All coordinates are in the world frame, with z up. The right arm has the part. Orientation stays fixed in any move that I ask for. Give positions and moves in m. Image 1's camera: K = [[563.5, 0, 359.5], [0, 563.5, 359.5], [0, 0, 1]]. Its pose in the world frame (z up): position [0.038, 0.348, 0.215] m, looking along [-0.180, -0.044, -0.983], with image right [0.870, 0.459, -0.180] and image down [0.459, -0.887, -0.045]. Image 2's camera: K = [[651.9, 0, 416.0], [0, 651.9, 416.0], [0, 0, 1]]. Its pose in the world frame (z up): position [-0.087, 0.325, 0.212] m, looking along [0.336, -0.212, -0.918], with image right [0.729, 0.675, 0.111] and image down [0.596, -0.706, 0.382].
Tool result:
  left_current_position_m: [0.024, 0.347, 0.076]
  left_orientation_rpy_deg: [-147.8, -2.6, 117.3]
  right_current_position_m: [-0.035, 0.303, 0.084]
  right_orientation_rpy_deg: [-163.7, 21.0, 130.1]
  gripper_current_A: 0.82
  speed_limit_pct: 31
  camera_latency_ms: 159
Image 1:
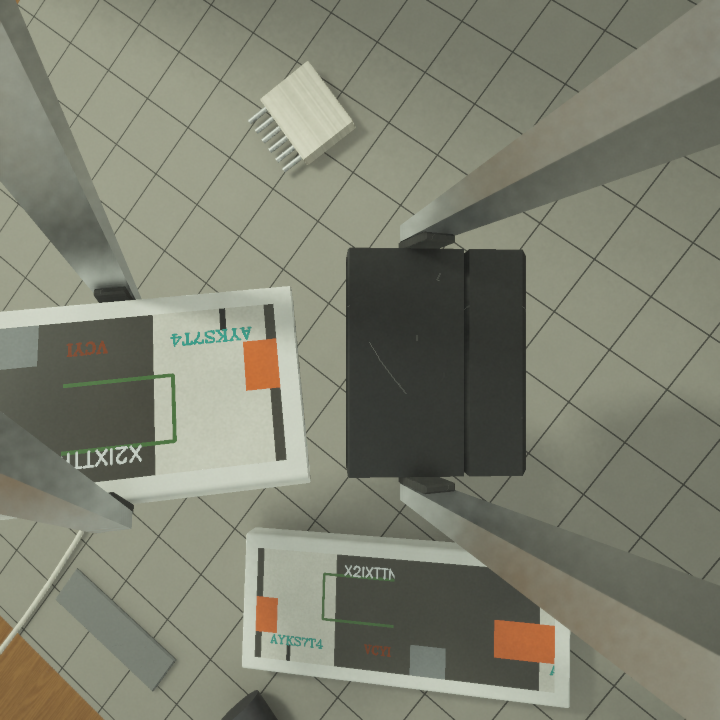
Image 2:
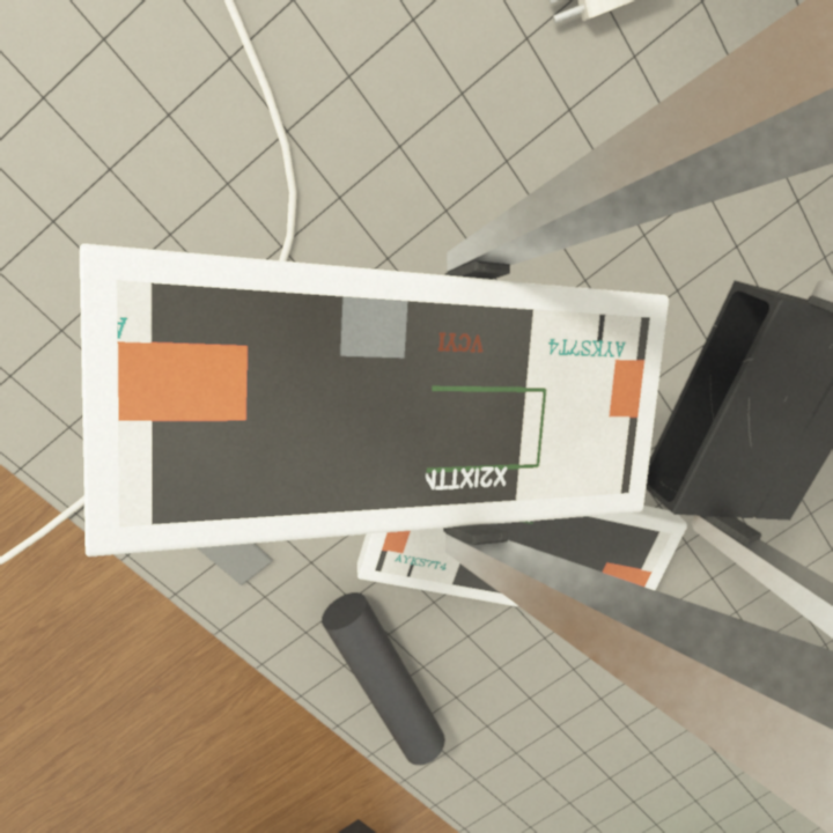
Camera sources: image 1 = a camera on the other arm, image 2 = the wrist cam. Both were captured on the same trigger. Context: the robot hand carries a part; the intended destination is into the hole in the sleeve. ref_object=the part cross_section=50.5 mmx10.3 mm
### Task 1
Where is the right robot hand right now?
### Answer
[-0.035, 0.303, 0.084]
